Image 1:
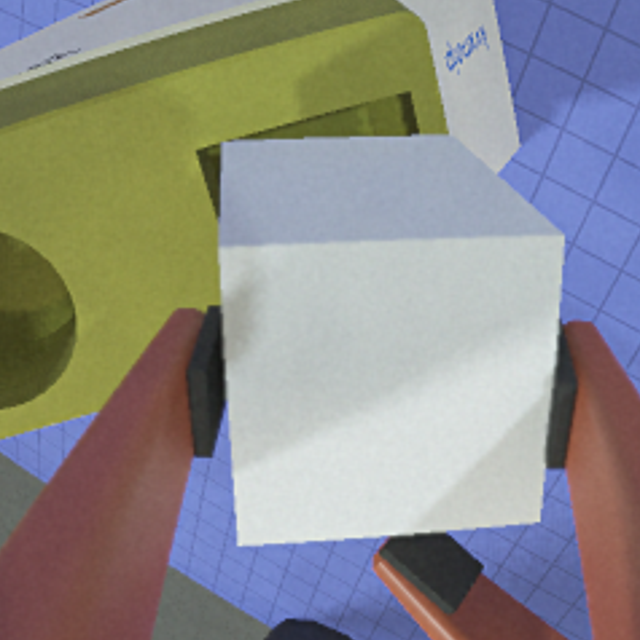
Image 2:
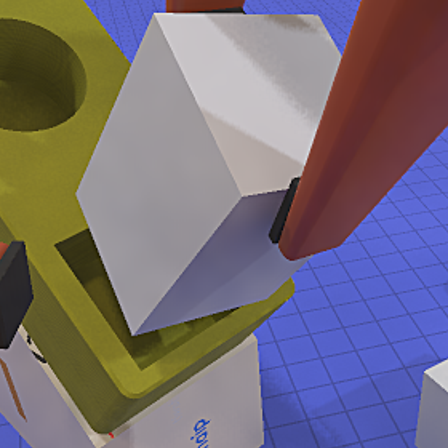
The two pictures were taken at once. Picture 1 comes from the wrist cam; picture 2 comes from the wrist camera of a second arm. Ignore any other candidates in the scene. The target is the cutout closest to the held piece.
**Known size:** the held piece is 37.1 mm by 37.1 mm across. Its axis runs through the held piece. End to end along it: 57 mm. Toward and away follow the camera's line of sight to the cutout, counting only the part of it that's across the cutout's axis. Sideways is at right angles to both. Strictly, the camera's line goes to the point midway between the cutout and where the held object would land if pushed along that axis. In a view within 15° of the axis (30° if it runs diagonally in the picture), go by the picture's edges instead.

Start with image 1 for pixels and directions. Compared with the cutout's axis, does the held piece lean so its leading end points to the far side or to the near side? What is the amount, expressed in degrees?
far side, 6°
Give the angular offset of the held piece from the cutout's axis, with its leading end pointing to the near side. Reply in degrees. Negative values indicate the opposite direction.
-6
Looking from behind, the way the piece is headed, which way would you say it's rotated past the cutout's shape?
Clockwise.
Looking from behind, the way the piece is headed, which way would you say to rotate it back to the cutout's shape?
Counterclockwise.
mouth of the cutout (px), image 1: (329, 218)
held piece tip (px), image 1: (339, 247)
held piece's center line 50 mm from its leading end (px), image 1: (385, 373)
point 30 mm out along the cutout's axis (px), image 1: (354, 289)
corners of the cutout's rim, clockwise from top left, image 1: (195, 150), (410, 90), (452, 282), (255, 337)
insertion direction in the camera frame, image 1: [-0.17, -0.47, 0.87]
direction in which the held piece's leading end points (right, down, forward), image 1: [-0.14, -0.39, 0.91]
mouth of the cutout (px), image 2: (158, 272)
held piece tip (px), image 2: (174, 248)
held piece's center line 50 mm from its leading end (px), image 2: (267, 117)
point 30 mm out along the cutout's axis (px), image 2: (193, 216)
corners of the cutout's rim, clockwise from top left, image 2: (53, 244), (174, 186), (255, 297), (141, 371)
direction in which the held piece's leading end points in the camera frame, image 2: [-0.42, 0.46, 0.78]
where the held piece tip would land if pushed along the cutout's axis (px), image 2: (159, 271)
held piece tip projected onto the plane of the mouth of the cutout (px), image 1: (329, 217)
